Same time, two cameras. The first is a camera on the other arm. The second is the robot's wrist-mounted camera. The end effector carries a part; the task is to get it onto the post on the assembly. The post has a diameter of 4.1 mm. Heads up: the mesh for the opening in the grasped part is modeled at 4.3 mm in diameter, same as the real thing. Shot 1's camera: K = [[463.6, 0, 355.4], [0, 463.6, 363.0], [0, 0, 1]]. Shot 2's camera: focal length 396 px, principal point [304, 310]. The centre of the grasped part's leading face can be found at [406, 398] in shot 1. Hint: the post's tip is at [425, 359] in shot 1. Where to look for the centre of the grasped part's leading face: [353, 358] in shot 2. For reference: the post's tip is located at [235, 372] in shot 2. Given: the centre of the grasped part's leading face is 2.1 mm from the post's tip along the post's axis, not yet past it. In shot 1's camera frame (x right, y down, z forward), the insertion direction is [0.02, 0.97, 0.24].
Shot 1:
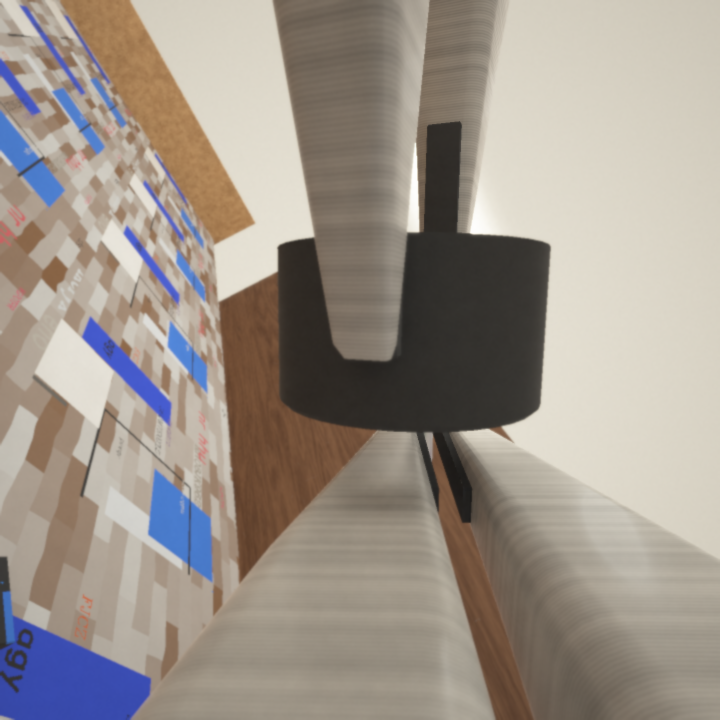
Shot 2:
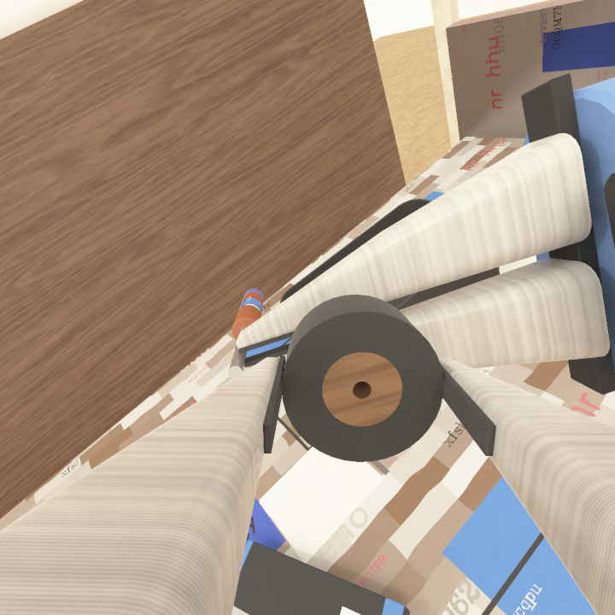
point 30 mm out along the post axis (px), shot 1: [428, 216]
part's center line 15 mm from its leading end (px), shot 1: [408, 297]
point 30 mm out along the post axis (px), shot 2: [222, 423]
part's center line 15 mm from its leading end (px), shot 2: [359, 379]
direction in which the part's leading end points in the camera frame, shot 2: [0.03, -0.22, 0.98]
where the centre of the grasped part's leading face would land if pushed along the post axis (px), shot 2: [352, 356]
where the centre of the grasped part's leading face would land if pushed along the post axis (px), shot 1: [405, 411]

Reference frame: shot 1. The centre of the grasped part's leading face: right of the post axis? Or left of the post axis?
left

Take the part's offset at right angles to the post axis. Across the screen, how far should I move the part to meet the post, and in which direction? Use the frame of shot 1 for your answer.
3.3 mm to the right

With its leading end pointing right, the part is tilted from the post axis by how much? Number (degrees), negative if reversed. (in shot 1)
-1

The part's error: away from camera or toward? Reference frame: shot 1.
Toward the camera.

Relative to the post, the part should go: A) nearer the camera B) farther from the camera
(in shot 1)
B

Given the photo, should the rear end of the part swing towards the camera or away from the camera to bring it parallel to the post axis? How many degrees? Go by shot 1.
6° towards

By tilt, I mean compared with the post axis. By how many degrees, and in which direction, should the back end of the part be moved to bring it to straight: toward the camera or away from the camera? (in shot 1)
6°, toward the camera

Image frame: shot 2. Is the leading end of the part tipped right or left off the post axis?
right

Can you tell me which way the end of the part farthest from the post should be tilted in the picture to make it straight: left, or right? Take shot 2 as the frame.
Right
